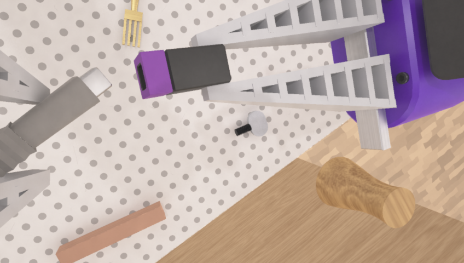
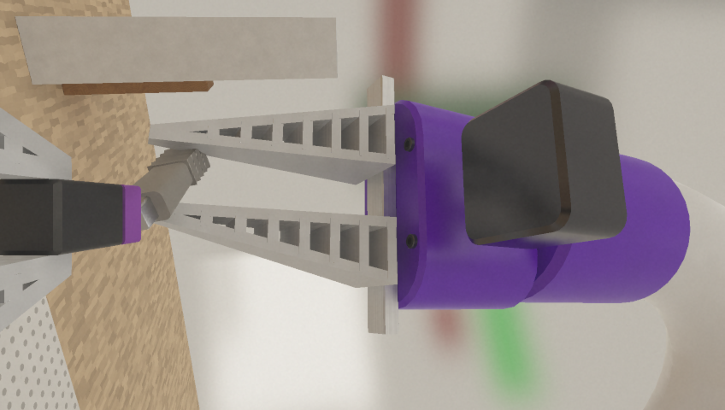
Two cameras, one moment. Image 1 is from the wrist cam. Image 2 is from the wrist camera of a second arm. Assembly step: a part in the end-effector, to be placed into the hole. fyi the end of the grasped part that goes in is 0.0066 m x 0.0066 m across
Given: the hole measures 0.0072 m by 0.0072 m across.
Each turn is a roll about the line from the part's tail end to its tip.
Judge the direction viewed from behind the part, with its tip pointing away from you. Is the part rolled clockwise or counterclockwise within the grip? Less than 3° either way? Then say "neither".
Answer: Clockwise
